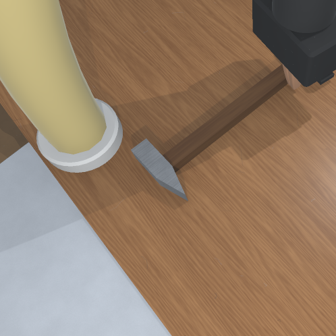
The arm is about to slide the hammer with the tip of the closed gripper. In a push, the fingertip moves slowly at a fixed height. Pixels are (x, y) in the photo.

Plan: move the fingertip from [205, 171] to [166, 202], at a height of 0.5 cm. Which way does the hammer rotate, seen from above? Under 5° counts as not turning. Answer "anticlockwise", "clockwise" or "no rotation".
clockwise

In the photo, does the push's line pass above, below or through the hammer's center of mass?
Below it

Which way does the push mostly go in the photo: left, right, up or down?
left
